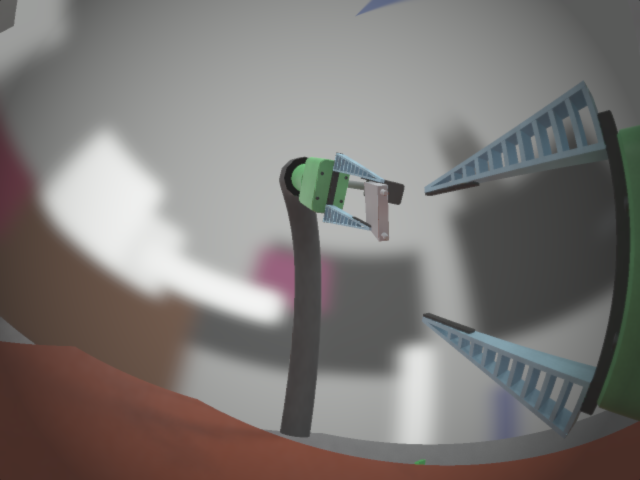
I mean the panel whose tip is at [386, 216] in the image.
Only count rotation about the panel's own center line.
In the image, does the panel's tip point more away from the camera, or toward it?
Toward

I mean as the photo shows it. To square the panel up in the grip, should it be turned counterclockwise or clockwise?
Clockwise

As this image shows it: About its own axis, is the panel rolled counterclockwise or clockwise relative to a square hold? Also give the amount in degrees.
Counterclockwise, 16°
